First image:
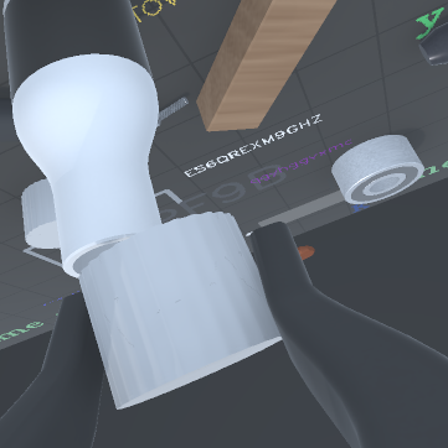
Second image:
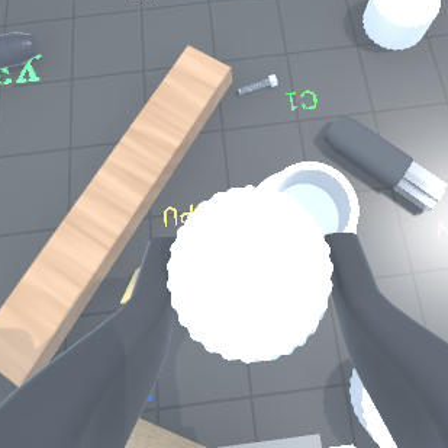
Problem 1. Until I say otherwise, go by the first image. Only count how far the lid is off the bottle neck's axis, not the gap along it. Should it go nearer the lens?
No
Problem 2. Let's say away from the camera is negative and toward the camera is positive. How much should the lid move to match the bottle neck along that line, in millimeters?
-19.0 mm
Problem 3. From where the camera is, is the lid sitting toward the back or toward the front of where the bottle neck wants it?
front
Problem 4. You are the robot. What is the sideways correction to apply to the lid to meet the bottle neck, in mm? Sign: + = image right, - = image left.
-7.9 mm
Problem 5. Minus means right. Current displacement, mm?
-7.9 mm
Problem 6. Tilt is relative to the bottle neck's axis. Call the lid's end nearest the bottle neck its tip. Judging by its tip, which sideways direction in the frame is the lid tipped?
Left
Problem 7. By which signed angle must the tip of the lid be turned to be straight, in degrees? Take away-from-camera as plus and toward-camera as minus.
+5.0°
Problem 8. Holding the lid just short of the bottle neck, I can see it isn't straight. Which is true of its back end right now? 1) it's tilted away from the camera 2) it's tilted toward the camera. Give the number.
1
